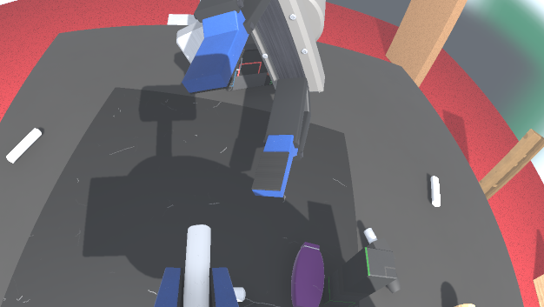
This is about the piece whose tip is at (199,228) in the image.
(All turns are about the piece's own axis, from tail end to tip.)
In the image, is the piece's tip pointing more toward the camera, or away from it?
away

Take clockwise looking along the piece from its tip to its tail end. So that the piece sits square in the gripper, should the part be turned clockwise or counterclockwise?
counterclockwise

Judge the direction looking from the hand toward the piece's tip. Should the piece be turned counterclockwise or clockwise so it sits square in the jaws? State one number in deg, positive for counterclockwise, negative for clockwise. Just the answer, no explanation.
-17

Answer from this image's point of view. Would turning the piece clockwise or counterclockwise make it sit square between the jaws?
clockwise

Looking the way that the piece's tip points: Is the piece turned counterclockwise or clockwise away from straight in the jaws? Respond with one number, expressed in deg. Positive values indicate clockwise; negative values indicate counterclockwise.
-17
